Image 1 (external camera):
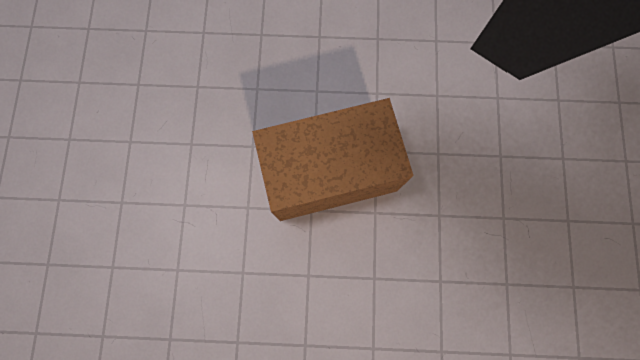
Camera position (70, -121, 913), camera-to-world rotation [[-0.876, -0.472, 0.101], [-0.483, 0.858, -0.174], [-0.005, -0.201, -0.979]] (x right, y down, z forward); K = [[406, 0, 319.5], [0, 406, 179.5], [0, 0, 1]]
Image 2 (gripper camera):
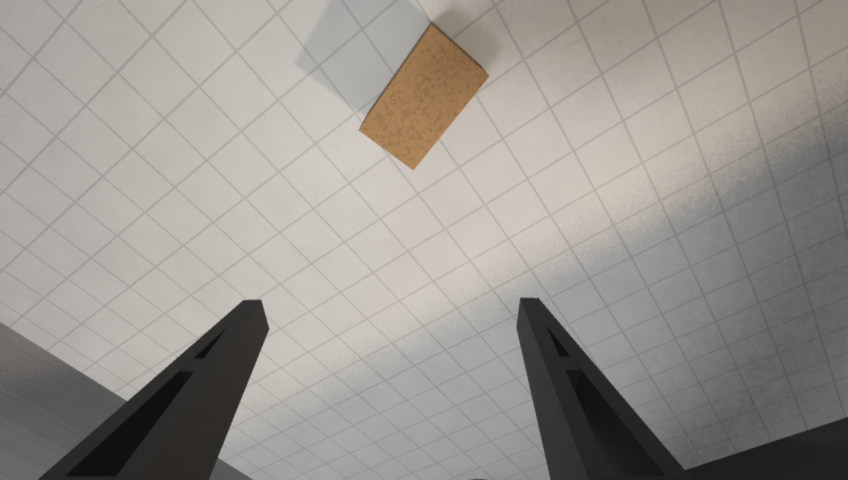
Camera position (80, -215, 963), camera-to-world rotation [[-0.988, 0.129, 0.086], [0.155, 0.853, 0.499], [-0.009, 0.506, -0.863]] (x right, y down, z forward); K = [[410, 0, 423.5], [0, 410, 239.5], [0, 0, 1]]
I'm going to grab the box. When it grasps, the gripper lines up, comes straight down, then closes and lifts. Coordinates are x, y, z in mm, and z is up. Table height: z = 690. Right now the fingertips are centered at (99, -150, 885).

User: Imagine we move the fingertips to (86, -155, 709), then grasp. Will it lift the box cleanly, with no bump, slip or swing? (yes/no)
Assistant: no

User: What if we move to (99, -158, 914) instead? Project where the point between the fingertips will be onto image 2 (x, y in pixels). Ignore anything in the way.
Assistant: (368, 390)

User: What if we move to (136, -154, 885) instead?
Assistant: (242, 318)
